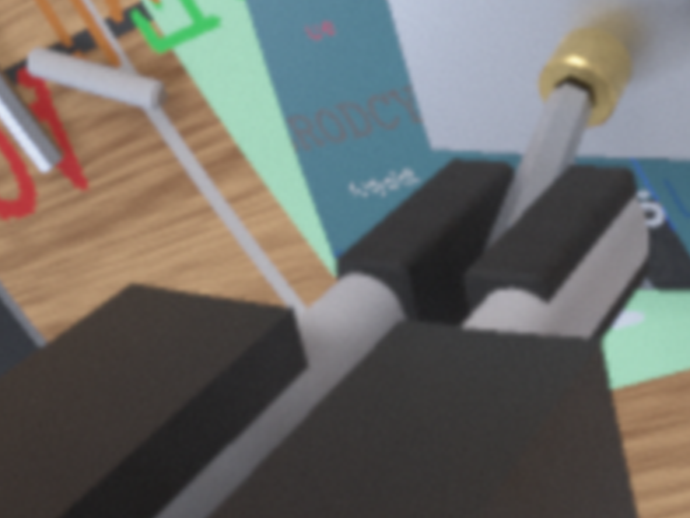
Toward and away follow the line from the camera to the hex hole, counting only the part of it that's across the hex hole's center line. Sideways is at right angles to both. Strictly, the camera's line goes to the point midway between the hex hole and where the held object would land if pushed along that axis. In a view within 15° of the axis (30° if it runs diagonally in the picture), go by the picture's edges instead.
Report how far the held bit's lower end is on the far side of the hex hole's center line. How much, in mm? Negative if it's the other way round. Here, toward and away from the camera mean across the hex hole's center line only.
0.0
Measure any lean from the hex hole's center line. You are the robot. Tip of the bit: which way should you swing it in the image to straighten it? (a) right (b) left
a
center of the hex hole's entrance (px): x=575, y=94
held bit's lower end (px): x=571, y=101
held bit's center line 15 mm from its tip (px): x=541, y=177
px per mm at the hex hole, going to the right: 8.5
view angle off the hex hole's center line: 39°
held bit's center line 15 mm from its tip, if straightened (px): x=528, y=175
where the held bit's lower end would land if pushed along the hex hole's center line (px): x=575, y=94
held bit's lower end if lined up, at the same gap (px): x=571, y=101
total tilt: 6°
